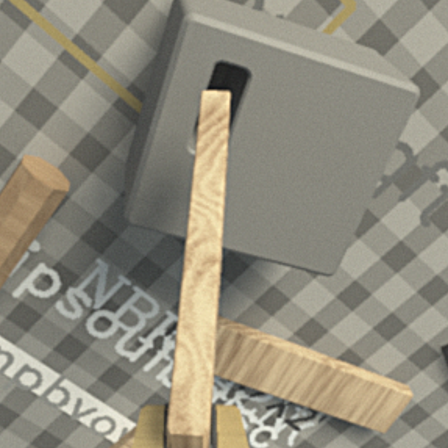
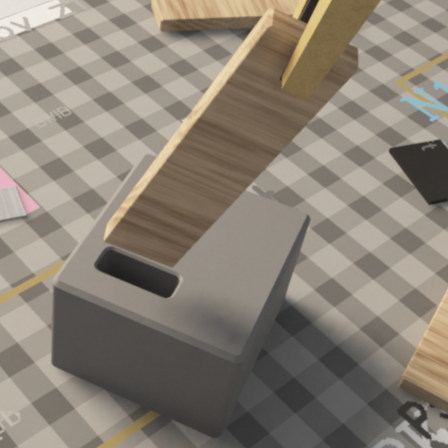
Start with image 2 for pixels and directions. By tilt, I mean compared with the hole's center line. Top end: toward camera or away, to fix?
away
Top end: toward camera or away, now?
toward
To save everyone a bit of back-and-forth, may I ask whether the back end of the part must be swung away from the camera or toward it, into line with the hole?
Away
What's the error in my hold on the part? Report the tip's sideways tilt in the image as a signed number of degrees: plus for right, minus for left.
-20°
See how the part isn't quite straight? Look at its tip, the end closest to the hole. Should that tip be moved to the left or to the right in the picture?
Right
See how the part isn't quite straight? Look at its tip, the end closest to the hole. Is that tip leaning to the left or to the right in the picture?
Left
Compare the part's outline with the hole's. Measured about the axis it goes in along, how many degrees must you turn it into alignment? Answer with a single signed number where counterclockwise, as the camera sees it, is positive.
-18 degrees
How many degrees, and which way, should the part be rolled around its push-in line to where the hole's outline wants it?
18° clockwise.
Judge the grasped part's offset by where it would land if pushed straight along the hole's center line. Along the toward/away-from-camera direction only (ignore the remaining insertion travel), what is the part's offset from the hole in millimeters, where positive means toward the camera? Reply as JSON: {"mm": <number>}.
{"mm": 2.1}
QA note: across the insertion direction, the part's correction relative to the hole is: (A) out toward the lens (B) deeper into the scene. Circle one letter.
B
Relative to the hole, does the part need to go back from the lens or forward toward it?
Back from the lens, 2.1 mm.
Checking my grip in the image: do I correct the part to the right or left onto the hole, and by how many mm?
Right, 0.6 mm
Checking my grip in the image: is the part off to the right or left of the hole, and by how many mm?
Left, 0.6 mm
